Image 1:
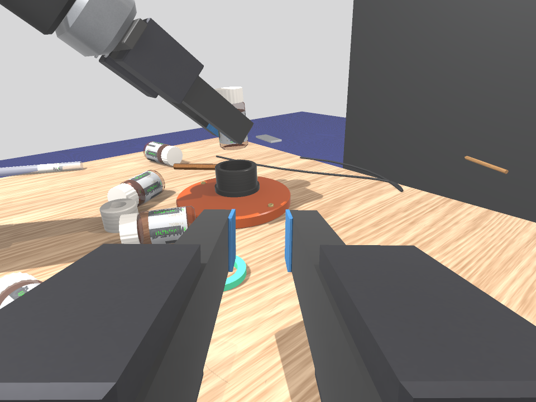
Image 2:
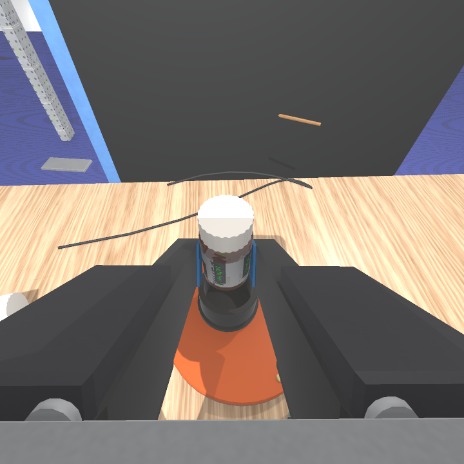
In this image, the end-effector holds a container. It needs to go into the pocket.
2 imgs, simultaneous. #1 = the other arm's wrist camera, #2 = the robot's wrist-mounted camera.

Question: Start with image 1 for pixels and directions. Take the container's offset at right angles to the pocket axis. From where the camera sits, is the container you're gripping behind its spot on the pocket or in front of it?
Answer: Behind
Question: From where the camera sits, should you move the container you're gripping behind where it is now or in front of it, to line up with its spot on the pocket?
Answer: In front
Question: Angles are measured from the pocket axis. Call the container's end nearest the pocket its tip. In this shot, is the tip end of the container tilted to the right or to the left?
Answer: It's tilted to the right.
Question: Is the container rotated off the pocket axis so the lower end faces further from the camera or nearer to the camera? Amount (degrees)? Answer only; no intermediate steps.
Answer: Further, 1°
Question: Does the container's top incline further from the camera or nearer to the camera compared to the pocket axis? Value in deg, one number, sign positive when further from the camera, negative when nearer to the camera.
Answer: -1
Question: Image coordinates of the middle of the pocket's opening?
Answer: (235, 165)
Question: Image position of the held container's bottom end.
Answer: (234, 146)
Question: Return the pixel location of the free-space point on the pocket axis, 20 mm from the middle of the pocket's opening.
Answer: (234, 145)
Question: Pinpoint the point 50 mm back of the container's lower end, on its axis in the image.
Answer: (228, 92)
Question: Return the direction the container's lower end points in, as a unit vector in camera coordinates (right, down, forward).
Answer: [0.07, 0.91, 0.41]
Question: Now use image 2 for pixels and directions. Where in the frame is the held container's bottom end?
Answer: (226, 271)
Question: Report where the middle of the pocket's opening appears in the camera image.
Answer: (228, 286)
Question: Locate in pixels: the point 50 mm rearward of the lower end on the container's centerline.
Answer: (225, 220)
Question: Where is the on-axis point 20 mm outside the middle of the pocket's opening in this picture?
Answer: (228, 270)
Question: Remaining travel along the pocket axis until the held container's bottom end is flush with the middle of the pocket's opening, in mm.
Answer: 18.0 mm
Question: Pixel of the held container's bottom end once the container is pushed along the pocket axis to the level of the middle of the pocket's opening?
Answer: (226, 285)
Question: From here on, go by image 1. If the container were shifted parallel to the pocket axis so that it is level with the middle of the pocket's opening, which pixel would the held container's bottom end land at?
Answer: (235, 164)
